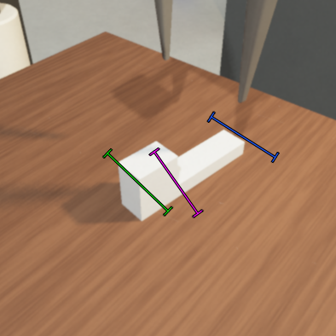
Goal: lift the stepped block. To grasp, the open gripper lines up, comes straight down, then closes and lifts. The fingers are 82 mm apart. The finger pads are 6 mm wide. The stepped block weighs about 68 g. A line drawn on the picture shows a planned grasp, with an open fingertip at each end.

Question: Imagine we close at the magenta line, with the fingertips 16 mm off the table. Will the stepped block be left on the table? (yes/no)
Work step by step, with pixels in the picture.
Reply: Open fingertips: [154, 151] and [197, 213]
Way in: clear.
The fingers overlap it by 29 mm from their tips.
They only catch its edge, so the first finger pushes it aside.
Answer: yes
